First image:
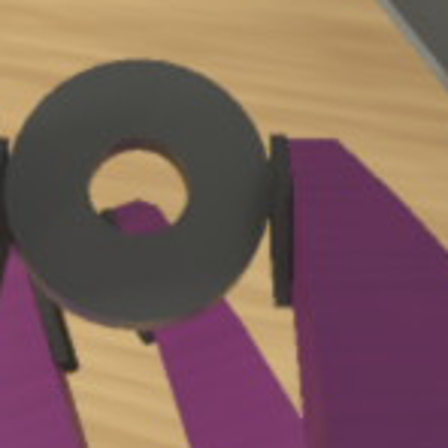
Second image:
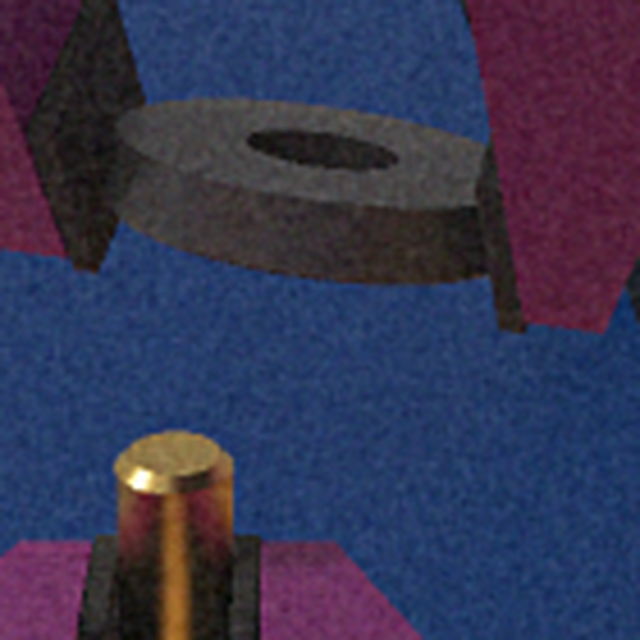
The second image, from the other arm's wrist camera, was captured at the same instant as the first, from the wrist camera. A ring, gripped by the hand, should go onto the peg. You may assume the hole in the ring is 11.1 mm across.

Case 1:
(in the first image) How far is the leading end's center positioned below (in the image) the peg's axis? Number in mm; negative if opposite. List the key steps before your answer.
Leading end at (137, 198), peg at (68, 249)
Gap along the axis ≈ 17.4 mm
Pushed straight on, it lands at (142, 209)
Its miss has a component of 40.0 px up in the image
Scale that way ≈ 8.36 px/mm
Offset = 40.0 / 8.36 = 4.8 mm
Answer: -4.8

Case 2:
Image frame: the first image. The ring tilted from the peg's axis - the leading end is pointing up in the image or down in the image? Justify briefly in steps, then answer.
Leading end at (137, 198)
10 mm back along its center line: (141, 174)
If it were straight, that would be at (133, 190)
The difference has a component of 16.4 px up in the image
At about 9.37 px/mm, that's 16.4 / 9.37 = 1.8 mm
Its rear end leans asin(1.8 / 10) = 10° that way, so its leading end points down in the image
Answer: down

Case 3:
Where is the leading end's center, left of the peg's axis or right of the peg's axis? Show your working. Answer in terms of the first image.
Leading end at (137, 198), peg at (68, 249)
Gap along the axis ≈ 17.4 mm
Pushed straight on, it lands at (142, 209)
Its miss has a component of 73.1 px right
Scale that way ≈ 8.19 px/mm
Offset = 73.1 / 8.19 = 8.9 mm
Answer: right

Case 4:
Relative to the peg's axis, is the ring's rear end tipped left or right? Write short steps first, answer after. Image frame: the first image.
Leading end at (137, 198)
10 mm back along its center line: (141, 174)
If it were straight, that would be at (133, 190)
The difference has a component of 7.0 px right
At about 9.25 px/mm, that's 7.0 / 9.25 = 0.8 mm
Its rear end leans asin(0.8 / 10) = 5° that way, so its leading end points left
Answer: right
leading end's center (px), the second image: (312, 223)
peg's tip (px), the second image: (174, 453)
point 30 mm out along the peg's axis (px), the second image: (168, 64)
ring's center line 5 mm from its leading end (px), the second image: (321, 156)
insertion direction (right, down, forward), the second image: [0.00, 0.95, 0.32]
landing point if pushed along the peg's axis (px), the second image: (311, 443)

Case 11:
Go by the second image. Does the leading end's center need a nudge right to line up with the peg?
no

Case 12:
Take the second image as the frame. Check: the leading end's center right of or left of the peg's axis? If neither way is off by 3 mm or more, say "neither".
right
